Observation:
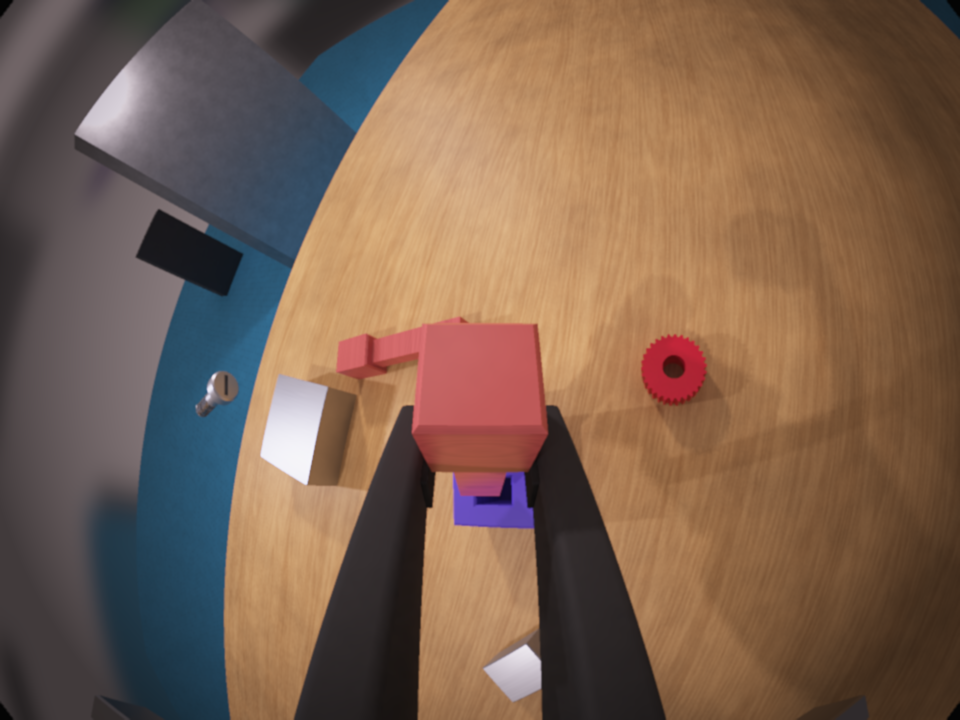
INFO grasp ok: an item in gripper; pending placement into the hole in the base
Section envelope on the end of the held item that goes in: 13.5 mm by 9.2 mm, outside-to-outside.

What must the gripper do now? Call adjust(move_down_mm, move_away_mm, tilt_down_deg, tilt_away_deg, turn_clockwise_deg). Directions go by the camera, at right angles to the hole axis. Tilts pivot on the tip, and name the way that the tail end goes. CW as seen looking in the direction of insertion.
adjust(3.6, 0.3, 11, 28, 2)
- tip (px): [479, 483]
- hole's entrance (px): [492, 491]
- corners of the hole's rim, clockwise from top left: [474, 478], [510, 477], [511, 505], [475, 505]
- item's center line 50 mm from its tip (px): [479, 439]
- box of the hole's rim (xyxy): [474, 477, 511, 505]
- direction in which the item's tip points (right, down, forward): [0.00, 0.51, 0.86]

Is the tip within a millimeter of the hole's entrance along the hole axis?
no
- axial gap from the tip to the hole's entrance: 10.3 mm
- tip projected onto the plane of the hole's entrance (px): [492, 482]
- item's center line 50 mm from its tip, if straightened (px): [384, 487]
